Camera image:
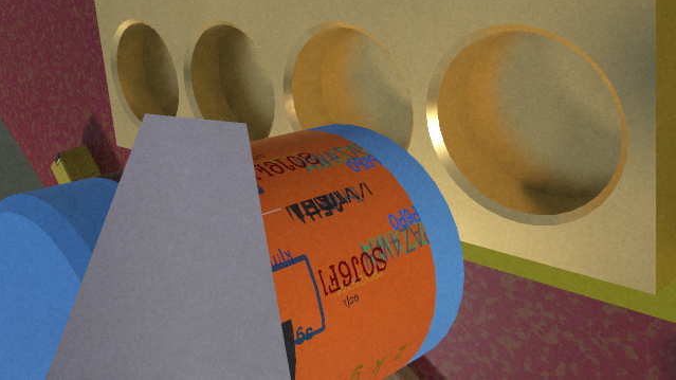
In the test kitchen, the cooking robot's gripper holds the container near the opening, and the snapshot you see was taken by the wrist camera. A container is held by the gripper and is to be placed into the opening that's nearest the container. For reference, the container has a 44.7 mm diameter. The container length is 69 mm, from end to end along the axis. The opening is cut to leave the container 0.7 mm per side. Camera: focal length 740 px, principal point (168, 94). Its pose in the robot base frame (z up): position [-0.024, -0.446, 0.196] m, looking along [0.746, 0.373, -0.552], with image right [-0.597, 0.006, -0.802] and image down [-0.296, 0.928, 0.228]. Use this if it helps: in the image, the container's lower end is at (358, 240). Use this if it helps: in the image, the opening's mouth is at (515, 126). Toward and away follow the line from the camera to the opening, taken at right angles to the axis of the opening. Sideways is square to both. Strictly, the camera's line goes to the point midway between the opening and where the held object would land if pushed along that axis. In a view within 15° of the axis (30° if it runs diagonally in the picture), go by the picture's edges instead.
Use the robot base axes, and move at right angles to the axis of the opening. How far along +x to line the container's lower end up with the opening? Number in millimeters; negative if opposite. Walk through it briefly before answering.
Move down in the image ≈ -6.9 mm, along [-0.70, 0.71, 0.00]
Move farther from the camera ≈ 2.9 mm, along [0.71, 0.70, 0.00]
x: -6.9 × -0.7 + 2.9 × 0.71 = 6.9 mm
Answer: 6.9
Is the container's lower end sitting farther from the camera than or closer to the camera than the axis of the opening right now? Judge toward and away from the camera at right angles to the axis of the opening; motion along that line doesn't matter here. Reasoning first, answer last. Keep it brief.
Leading end at (358, 240), opening at (515, 126)
Gap along the axis ≈ 65.5 mm
Pushed straight in, it lands at (541, 146)
Its miss has a component of 10.9 px closer to the camera
Scale that way ≈ 3.76 px/mm
Offset = 10.9 / 3.76 = 2.9 mm
Answer: closer
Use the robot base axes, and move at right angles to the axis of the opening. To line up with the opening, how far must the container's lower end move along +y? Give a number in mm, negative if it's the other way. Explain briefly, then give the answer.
Move down in the image ≈ -6.9 mm, along [-0.70, 0.71, 0.00]
Move farther from the camera ≈ 2.9 mm, along [0.71, 0.70, 0.00]
y: -6.9 × 0.71 + 2.9 × 0.7 = -2.9 mm
Answer: -2.9
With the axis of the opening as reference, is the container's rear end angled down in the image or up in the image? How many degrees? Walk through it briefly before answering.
Leading end at (358, 240)
50 mm back along its center line: (146, 322)
If it were straight, that would be at (139, 351)
The difference has a component of 24.2 px up in the image
At about 7.01 px/mm, that's 24.2 / 7.01 = 3.5 mm
Its rear end leans asin(3.5 / 50) = 4° that way, so its leading end points down in the image
Answer: up, 4 degrees
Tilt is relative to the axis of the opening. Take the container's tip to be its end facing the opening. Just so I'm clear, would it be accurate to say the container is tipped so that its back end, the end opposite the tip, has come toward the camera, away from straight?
Yes
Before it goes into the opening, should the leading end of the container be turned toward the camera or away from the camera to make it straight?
toward
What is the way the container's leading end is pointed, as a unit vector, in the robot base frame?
[0.03, 0.12, -0.99]
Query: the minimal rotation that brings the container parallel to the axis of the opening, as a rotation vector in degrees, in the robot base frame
[-7, 2, 0]
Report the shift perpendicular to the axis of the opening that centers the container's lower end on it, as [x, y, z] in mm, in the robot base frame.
[6.9, -2.9, 0.0]
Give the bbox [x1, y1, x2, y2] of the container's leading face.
[279, 133, 458, 348]
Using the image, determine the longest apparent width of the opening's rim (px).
200 px
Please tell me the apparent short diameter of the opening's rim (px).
168 px
